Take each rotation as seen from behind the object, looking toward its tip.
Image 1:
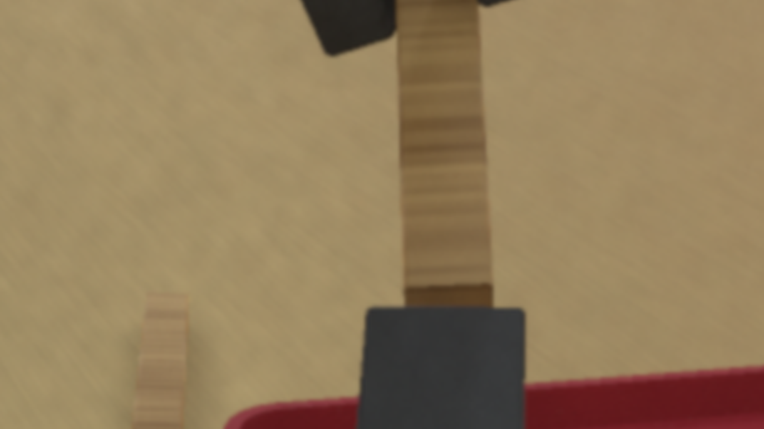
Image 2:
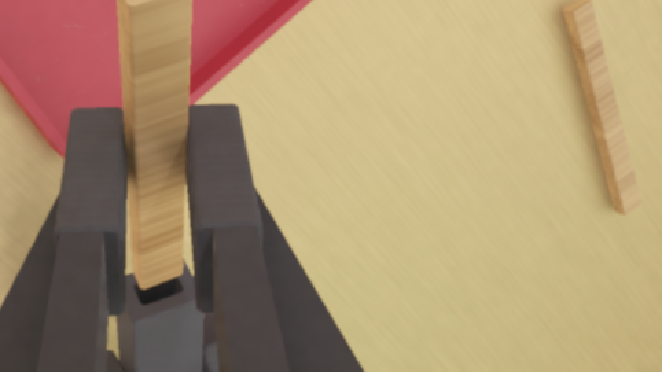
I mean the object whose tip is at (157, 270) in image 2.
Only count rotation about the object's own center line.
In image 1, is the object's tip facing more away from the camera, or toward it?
toward

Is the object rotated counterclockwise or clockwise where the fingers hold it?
counterclockwise
